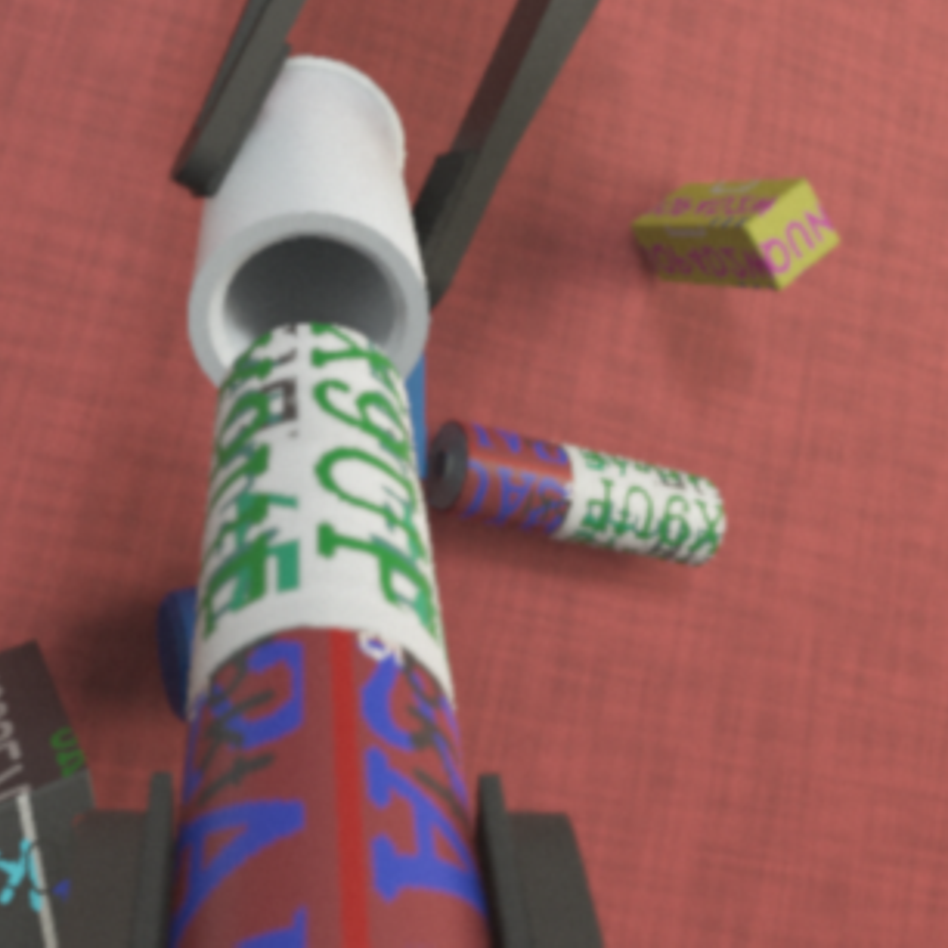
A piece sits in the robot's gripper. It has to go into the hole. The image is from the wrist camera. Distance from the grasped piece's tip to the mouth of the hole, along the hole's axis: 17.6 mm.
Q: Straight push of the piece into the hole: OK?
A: Yes. It's lined up and straight, so guide it straight in.
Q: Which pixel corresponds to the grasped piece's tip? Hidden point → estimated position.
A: [311, 405]
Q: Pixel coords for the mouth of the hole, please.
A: [308, 320]
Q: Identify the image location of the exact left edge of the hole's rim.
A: [221, 322]
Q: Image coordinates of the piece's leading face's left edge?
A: [216, 408]
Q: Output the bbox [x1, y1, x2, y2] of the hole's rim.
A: [221, 241, 395, 394]
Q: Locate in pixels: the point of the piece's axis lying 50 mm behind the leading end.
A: [323, 830]
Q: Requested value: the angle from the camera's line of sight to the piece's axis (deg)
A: 35.2°
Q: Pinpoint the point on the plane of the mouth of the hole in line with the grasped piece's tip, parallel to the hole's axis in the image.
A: [308, 320]
